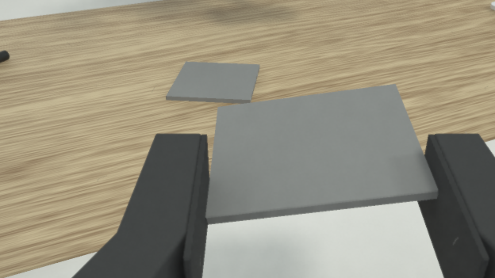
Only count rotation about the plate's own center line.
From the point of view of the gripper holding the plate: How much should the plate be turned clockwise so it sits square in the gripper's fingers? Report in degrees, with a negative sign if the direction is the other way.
+9

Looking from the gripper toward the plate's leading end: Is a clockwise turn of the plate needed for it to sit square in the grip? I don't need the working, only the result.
Yes

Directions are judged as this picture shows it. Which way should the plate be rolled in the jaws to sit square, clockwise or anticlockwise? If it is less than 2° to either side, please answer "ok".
Clockwise
